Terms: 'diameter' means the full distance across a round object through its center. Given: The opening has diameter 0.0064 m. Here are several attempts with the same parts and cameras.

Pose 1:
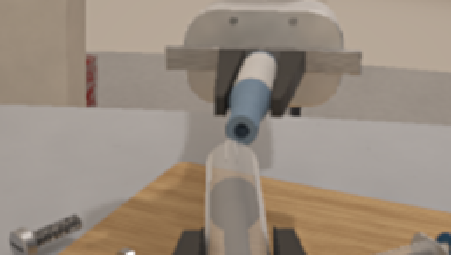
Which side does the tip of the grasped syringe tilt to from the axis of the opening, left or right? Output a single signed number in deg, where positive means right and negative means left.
-9
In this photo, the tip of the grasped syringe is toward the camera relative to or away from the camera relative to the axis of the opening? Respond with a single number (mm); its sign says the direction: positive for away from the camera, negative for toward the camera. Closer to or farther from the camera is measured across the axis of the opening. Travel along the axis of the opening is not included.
-3
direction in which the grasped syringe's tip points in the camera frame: [-0.08, -0.43, 0.90]

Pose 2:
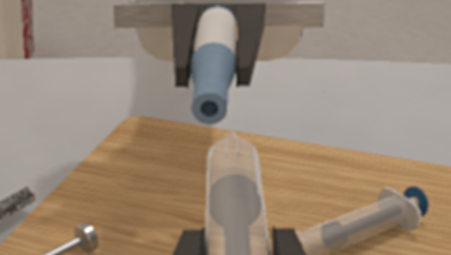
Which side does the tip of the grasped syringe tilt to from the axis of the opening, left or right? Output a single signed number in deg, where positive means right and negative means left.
-1
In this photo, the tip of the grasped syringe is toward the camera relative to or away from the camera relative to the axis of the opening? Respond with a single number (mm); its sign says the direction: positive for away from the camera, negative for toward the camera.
7
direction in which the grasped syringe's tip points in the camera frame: [-0.07, -0.46, 0.88]

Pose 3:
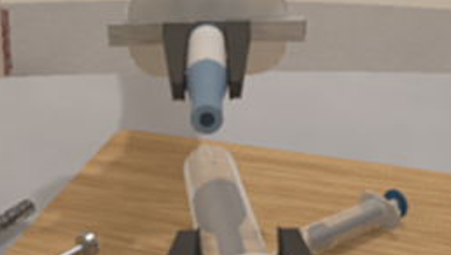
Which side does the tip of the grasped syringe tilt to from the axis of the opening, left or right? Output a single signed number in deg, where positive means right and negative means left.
-6
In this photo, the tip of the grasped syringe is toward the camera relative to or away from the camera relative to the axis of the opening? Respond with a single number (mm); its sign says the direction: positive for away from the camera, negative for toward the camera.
0
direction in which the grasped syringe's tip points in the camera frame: [-0.20, -0.40, 0.89]

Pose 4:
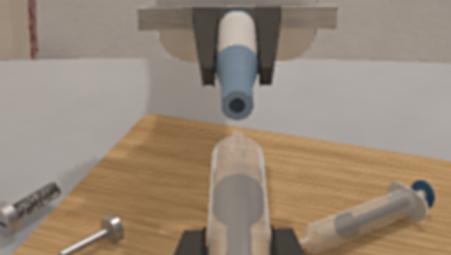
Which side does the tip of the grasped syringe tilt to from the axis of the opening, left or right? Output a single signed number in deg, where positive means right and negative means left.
0
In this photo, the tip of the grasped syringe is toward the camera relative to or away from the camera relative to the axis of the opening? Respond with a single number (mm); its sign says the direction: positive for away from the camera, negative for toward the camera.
0
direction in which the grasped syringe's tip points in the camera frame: [-0.05, -0.47, 0.88]

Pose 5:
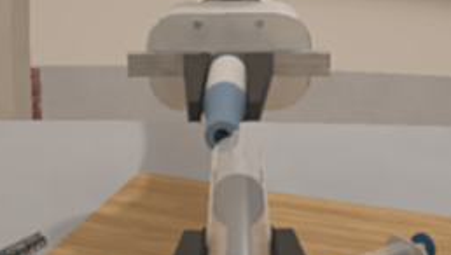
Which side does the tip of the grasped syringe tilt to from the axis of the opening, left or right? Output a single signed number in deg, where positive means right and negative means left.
-1
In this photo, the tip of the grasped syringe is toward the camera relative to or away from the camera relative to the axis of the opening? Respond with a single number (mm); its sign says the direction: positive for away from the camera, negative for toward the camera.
-5
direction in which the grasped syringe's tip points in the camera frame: [-0.05, -0.47, 0.88]

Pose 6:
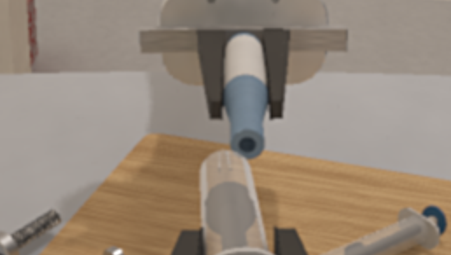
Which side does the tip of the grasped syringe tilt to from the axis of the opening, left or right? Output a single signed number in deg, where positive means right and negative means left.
-4
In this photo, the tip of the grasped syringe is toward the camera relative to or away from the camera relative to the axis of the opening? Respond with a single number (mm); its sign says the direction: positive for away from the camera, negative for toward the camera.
0
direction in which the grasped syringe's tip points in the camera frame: [-0.11, -0.37, 0.92]

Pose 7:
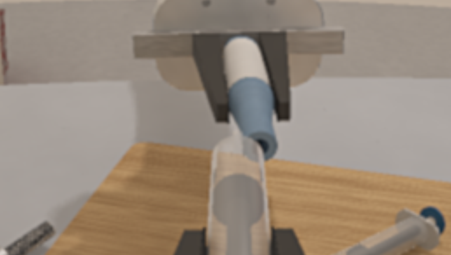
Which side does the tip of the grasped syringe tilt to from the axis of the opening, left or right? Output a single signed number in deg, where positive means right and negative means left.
3
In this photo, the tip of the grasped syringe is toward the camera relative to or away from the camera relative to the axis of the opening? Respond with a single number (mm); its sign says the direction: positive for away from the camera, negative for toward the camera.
-7
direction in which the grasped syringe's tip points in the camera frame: [-0.05, -0.47, 0.88]

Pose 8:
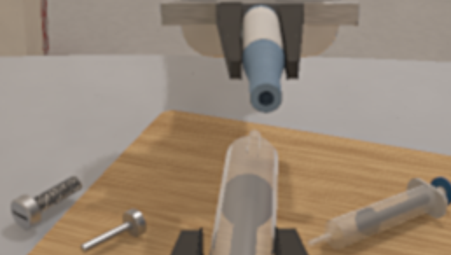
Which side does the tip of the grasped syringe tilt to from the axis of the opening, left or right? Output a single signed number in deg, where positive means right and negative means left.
3
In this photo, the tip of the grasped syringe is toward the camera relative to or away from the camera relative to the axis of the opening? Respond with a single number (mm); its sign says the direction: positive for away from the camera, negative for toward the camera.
2
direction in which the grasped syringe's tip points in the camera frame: [0.03, -0.47, 0.88]
